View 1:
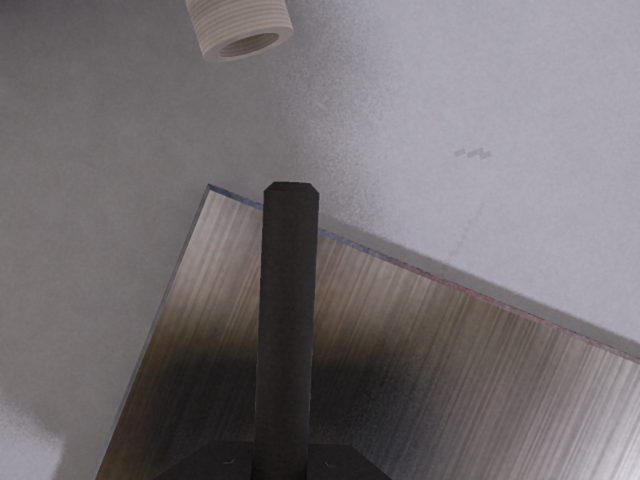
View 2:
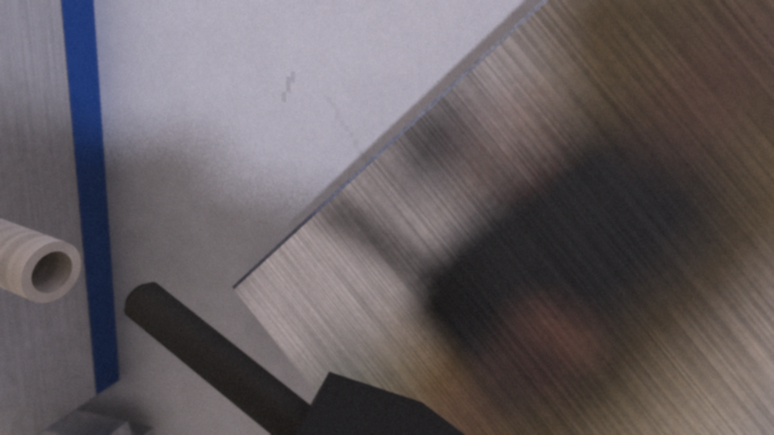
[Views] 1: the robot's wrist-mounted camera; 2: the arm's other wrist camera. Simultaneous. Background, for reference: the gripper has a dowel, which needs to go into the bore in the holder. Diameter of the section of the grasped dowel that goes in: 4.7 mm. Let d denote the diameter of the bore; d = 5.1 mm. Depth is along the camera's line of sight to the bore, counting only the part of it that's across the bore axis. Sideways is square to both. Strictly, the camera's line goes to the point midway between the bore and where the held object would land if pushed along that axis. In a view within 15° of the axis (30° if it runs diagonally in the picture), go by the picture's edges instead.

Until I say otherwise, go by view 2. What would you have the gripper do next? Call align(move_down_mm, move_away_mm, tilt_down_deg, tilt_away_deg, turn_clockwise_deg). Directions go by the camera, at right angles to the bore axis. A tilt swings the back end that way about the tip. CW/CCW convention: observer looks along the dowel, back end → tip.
align(1.0, -1.2, -16, -13, 0)
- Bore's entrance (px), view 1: [248, 45]
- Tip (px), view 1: [292, 182]
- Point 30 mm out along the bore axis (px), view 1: [358, 393]
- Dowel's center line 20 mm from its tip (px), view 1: [282, 415]
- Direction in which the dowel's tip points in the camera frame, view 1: [0.05, -1.00, -0.05]
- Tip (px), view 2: [136, 294]
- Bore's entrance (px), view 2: [52, 272]
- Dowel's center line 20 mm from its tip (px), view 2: [270, 403]
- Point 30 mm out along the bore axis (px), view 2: [264, 355]
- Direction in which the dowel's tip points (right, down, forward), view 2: [-0.81, -0.55, 0.20]
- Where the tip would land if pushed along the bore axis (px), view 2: [64, 267]
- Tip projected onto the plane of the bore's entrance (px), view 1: [250, 49]
